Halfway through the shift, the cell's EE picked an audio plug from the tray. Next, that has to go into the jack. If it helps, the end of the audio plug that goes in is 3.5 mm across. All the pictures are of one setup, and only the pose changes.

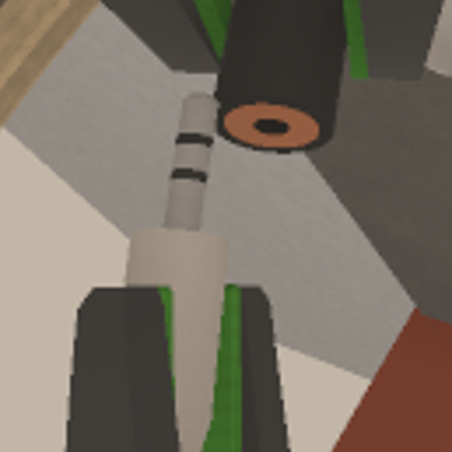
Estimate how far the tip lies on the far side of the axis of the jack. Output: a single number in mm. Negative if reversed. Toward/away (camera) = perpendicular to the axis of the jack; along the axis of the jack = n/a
-5.1

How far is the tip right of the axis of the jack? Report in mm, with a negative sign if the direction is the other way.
-7.3

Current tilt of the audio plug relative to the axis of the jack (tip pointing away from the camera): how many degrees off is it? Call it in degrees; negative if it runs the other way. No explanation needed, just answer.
-10

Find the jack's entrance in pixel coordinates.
x=271, y=126

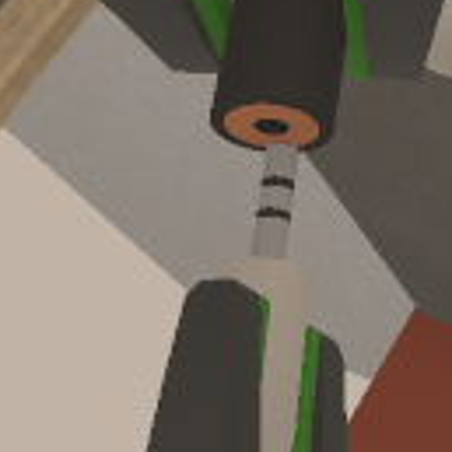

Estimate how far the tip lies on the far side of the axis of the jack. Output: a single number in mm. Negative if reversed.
3.4

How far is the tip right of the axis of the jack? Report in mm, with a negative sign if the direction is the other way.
1.6

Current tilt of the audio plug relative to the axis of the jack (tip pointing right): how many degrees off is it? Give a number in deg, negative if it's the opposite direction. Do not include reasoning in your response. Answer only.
0

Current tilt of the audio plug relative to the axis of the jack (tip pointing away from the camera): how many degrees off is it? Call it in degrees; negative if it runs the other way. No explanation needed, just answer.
-1

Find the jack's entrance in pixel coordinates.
x=271, y=126
